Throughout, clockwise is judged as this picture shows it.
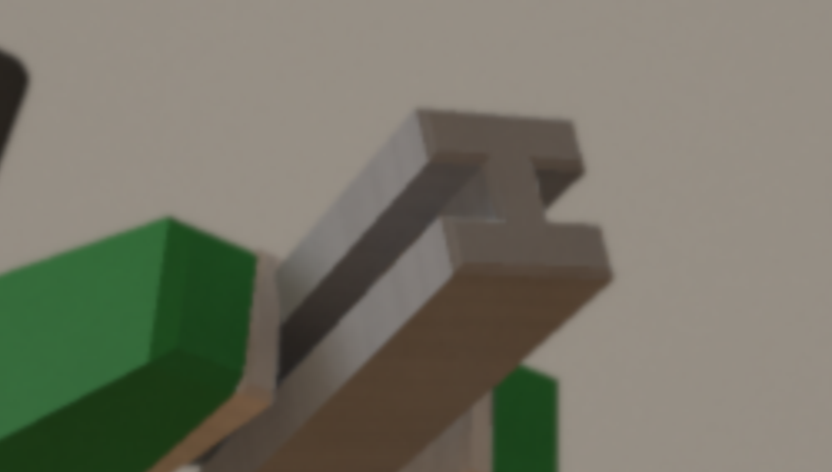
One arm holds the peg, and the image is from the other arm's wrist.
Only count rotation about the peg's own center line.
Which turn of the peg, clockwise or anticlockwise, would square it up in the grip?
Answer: Clockwise
